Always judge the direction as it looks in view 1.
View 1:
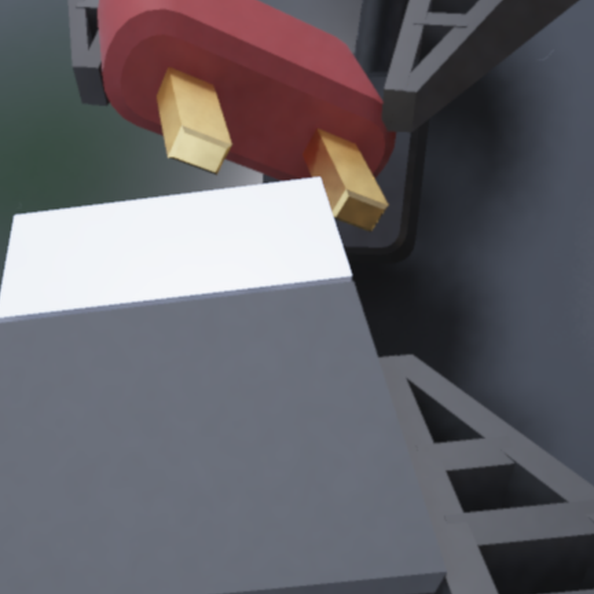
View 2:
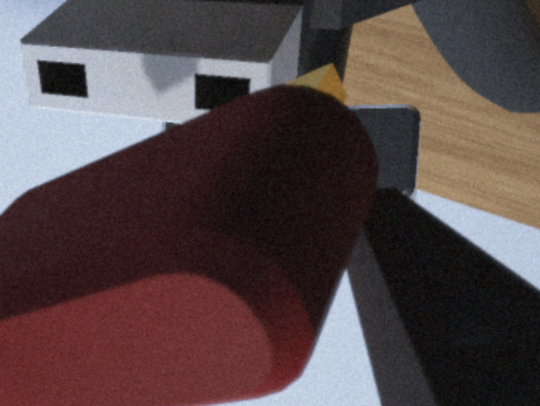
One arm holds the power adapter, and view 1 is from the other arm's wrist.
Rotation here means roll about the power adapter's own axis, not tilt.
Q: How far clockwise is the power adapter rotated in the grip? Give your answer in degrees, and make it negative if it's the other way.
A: 28
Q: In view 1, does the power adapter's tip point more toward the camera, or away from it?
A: Toward
